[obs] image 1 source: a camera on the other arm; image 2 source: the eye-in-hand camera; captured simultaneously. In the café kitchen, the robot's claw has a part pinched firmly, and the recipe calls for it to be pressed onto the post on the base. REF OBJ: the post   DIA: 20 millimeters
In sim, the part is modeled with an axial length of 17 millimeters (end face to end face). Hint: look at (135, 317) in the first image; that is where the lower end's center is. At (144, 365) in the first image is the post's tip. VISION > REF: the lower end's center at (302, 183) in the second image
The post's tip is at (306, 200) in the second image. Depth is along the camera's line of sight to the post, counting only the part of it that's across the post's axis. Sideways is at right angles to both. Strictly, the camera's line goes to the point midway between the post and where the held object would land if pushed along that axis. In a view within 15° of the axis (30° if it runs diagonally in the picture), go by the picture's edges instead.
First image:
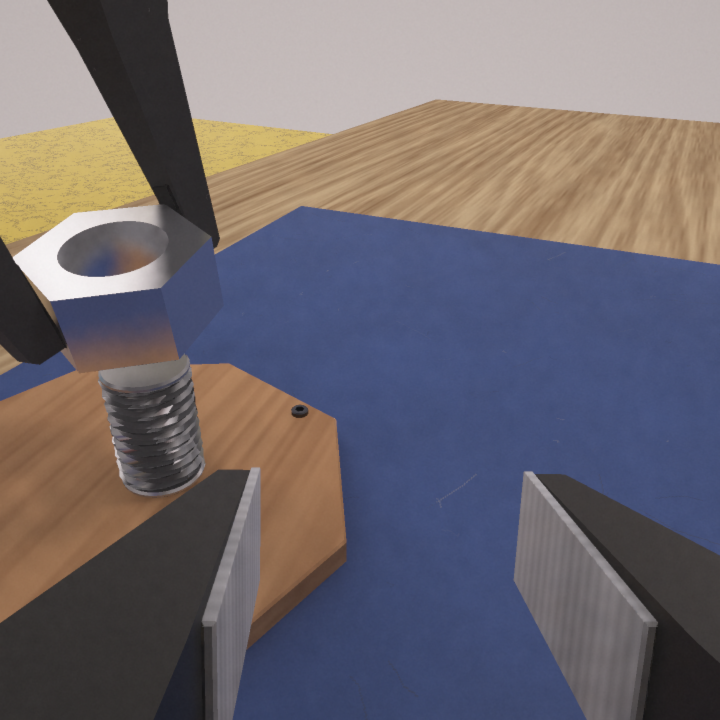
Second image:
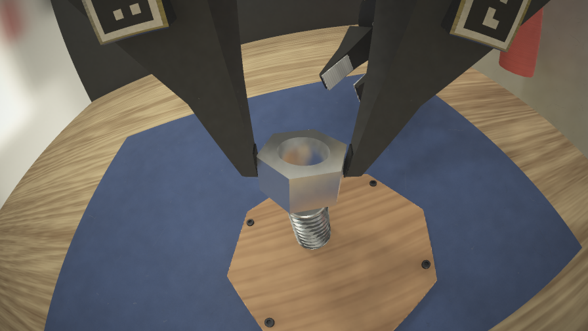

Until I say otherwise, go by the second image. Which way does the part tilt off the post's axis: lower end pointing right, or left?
Left
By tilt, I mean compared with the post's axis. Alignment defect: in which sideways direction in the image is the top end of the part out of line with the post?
Right
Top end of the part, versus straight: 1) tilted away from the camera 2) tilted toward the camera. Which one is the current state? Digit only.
1
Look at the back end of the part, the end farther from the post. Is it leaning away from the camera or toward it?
Away
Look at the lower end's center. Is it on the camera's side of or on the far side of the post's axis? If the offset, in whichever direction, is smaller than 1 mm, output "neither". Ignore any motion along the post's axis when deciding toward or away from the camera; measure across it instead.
neither
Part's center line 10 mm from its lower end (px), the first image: (122, 277)
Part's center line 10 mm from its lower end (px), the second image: (303, 164)
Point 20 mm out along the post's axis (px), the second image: (299, 168)
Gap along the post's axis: 11.4 mm
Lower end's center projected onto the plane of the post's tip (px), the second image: (306, 200)
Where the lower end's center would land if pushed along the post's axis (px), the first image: (143, 364)
